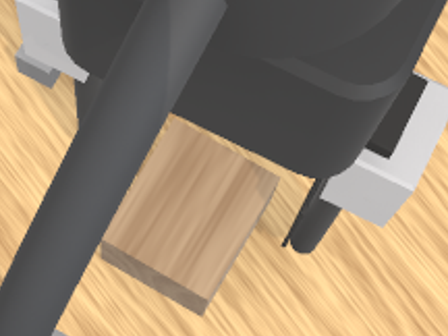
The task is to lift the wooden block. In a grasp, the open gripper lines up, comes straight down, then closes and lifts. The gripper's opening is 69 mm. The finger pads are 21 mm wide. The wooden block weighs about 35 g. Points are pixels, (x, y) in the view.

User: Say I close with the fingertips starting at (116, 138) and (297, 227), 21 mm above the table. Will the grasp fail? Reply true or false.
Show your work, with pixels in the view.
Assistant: Way in: clear.
The fingers overlap it by 7 mm from their tips.
Width at the pads: 41 mm
Once gripped, the pads press on it head-on.
Weight: about 35 g
Center of mass: (188, 219), 12 mm horizontally from the middle of where it's gripped
The pads can hold that.
Answer: false
